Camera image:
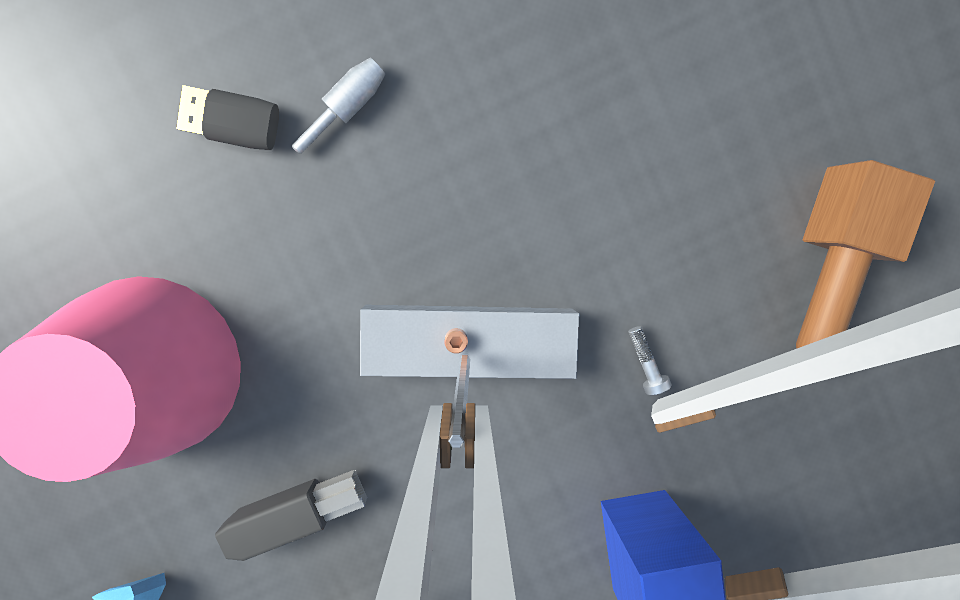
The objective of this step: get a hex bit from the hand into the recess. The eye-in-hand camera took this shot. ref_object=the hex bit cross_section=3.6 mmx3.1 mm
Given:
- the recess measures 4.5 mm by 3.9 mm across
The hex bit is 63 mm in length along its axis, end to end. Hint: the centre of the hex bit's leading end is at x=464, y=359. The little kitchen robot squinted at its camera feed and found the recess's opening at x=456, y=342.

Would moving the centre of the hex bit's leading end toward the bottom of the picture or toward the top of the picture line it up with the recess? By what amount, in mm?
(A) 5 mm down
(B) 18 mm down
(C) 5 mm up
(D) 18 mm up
C
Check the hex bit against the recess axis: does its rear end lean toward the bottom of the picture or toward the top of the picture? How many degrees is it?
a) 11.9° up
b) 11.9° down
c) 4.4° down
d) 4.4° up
c
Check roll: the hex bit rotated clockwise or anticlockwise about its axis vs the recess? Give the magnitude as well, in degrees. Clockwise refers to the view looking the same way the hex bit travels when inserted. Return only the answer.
1.5° anticlockwise
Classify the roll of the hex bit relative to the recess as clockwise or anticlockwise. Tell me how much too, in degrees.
1.5° anticlockwise
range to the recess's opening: 19.6 cm
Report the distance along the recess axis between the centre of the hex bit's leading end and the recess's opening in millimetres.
Can't tell exactly when looking along the axis: probably 0 to 15 mm. A look from the side would settle it.
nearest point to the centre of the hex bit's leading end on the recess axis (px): x=456, y=343
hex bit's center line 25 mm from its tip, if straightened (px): x=466, y=378
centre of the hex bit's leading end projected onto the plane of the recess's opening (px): x=464, y=358
